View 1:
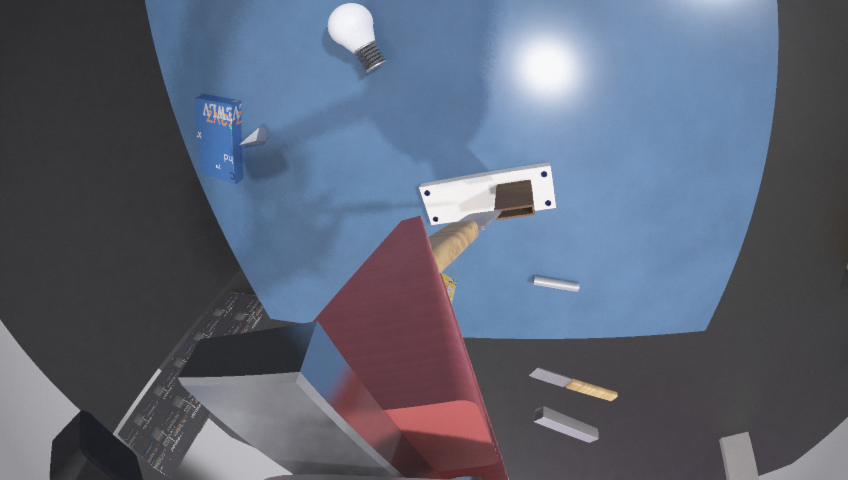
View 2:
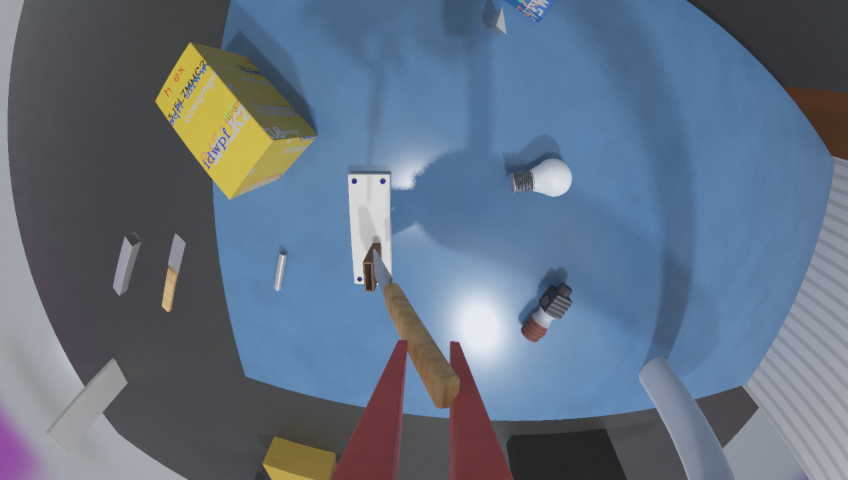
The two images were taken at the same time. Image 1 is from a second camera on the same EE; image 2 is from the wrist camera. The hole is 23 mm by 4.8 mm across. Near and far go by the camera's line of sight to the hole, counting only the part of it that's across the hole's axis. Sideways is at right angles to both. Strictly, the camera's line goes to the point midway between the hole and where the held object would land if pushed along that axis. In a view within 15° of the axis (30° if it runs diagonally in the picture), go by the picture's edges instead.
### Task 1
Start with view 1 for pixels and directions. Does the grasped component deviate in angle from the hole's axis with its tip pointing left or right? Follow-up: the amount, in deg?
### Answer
Right, 9 degrees

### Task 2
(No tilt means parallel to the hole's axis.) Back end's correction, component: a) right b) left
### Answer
a

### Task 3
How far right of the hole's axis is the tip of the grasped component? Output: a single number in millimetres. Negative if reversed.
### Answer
-17.9

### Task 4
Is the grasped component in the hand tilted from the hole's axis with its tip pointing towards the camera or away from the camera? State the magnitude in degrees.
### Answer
Away, 20 degrees

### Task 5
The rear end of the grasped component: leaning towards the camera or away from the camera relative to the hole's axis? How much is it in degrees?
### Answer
Towards, 20 degrees

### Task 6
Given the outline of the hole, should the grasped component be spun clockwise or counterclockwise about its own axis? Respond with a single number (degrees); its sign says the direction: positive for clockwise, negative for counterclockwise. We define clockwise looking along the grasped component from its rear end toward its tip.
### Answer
0

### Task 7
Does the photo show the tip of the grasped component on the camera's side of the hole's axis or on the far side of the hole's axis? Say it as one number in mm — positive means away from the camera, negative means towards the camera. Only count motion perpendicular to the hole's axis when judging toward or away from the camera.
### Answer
-2.3
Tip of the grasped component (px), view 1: [486, 212]
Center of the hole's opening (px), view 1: [514, 212]
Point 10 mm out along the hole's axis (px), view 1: [514, 220]
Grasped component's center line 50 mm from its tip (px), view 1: [465, 228]
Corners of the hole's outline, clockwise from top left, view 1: [496, 211], [531, 207], [532, 213], [497, 218]
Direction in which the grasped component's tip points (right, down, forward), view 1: [0.38, -0.24, 0.89]
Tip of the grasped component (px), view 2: [374, 261]
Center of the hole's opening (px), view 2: [368, 277]
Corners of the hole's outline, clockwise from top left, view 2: [364, 263], [370, 264], [372, 290], [366, 290]
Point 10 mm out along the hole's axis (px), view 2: [365, 283]
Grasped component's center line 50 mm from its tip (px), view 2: [389, 291]
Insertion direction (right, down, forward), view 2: [0.03, -0.36, 0.93]
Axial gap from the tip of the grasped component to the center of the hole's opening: 6.2 mm
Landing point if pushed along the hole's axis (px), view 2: [375, 258]
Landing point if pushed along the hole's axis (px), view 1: [487, 207]
